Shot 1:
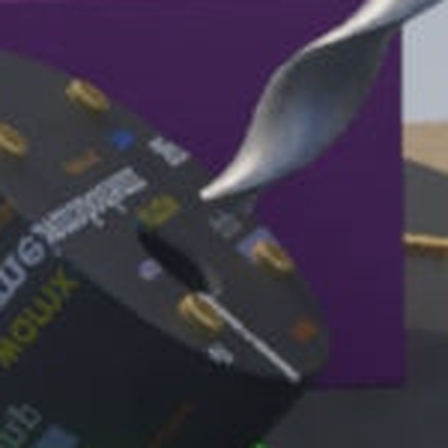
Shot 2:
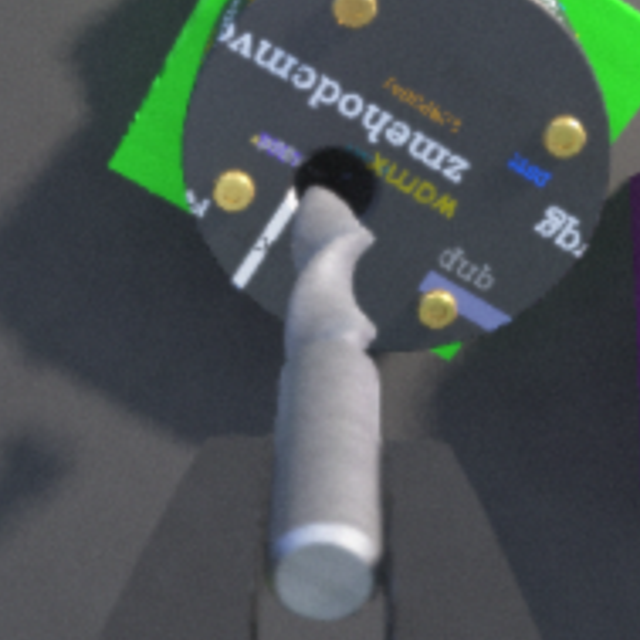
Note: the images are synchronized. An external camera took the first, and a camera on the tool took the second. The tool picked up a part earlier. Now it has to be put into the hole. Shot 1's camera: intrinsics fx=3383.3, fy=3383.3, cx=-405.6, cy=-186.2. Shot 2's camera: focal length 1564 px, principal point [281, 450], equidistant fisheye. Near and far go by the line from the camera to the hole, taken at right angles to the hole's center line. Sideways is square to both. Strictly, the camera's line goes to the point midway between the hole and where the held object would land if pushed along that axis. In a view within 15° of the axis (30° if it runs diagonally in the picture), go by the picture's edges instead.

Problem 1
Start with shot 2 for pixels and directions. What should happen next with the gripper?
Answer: It's lined up and straight, so guide it straight in.
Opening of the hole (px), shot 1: [178, 259]
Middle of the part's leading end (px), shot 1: [226, 201]
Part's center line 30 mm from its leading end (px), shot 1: [361, 41]
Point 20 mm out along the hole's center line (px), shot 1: [266, 154]
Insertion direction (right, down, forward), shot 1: [-0.55, 0.77, 0.33]
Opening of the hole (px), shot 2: [334, 190]
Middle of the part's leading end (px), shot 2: [333, 216]
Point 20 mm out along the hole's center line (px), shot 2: [332, 240]
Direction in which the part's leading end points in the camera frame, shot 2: [0.04, -0.52, 0.85]
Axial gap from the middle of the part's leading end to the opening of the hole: 11.1 mm
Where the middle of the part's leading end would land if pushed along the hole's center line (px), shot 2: [334, 189]
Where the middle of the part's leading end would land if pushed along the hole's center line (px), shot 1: [178, 259]
